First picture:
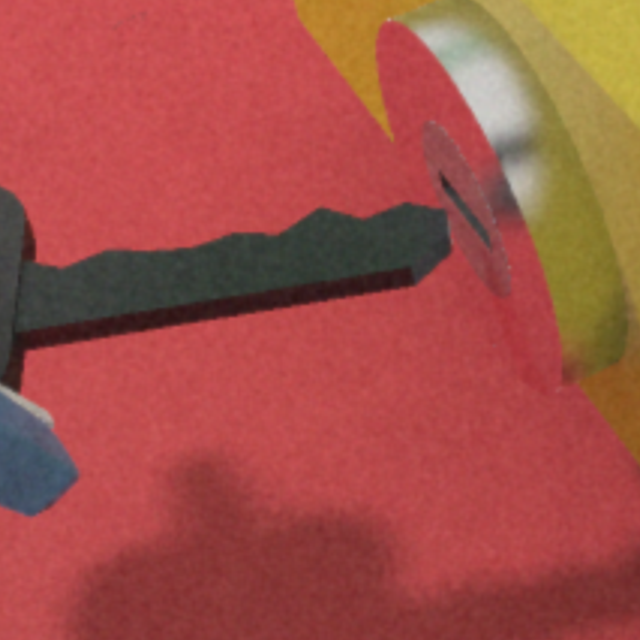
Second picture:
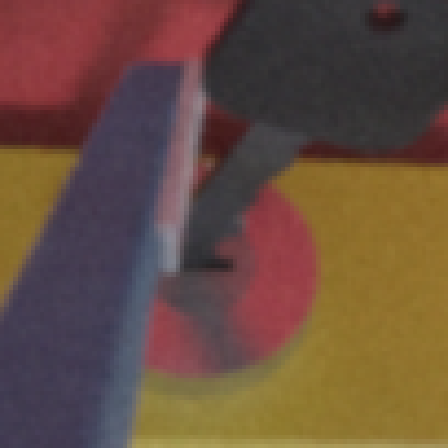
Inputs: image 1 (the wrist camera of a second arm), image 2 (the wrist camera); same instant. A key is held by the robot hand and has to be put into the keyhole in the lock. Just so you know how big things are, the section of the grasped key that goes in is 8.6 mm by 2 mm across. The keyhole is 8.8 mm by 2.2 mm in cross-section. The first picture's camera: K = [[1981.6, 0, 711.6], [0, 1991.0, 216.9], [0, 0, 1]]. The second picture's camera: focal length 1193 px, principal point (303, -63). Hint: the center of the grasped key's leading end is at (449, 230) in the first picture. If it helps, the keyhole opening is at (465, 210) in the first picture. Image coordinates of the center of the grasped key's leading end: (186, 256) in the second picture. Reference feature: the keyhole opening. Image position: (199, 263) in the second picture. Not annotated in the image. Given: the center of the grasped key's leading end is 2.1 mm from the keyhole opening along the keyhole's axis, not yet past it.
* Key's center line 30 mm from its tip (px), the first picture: (41, 297)
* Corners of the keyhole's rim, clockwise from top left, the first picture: (438, 167), (488, 232), (493, 253), (443, 189)
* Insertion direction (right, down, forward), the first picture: [0.86, -0.40, 0.33]
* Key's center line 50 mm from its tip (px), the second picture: (375, 19)
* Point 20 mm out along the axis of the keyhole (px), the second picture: (205, 171)
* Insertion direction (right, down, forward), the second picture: [-0.09, 0.72, 0.69]
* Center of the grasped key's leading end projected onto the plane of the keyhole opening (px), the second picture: (186, 265)
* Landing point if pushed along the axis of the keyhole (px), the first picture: (474, 219)

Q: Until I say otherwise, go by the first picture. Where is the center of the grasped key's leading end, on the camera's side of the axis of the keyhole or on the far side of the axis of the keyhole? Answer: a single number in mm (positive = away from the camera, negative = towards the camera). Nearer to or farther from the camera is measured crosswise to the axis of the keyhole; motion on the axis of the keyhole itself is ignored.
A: -2

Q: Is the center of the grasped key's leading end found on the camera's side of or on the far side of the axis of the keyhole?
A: Camera's side

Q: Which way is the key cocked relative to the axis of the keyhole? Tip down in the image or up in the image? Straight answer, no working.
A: Down

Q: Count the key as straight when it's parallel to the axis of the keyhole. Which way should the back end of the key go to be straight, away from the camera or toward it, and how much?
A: Toward the camera, 15 degrees.

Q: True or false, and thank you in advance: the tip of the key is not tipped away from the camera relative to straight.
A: True

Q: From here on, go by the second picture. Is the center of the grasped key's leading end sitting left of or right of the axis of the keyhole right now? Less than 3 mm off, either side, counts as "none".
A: none

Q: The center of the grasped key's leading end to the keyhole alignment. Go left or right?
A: Right
